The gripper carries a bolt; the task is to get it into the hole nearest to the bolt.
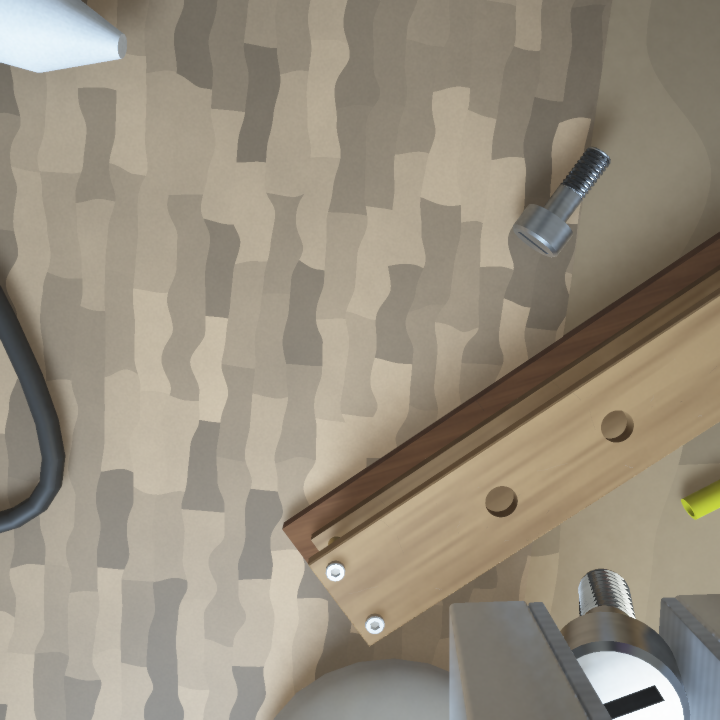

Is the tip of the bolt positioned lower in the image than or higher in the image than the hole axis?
Higher
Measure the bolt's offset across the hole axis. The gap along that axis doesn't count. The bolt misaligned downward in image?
No
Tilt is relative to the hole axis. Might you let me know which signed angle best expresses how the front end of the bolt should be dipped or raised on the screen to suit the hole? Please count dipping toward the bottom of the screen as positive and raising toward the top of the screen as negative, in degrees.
-3°
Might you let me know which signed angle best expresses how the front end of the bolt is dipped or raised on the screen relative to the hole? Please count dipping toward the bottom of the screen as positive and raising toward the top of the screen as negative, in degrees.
+3°
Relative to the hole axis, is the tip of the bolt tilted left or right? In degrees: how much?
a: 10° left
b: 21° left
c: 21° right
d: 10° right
c
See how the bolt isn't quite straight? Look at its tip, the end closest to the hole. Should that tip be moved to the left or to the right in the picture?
Left
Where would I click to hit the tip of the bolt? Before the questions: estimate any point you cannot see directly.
(604, 590)
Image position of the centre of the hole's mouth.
(501, 501)
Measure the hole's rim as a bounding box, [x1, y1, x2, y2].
[485, 486, 517, 517]
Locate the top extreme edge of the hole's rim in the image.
(502, 486)
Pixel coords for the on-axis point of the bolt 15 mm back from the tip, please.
(609, 639)
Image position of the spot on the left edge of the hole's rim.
(485, 501)
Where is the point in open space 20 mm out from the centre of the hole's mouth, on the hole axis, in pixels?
(523, 533)
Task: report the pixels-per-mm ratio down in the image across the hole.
3.5
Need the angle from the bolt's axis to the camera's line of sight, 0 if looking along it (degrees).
25°
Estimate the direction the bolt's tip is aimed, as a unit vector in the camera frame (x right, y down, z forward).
[0.33, -0.09, 0.94]
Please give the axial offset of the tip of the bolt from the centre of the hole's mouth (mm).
64.8 mm
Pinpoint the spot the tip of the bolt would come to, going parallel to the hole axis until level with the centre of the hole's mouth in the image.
(500, 463)
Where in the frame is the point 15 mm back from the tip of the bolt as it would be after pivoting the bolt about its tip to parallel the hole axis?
(651, 649)
